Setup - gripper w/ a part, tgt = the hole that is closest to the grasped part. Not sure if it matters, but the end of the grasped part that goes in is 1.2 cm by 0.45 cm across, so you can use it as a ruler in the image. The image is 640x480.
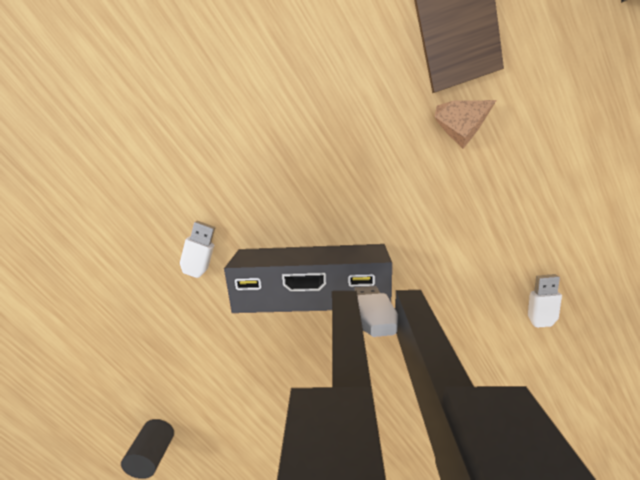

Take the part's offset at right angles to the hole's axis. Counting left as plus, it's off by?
-1 mm

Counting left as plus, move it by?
1 mm

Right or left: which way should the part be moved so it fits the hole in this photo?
left

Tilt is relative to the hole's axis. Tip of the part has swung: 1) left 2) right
1
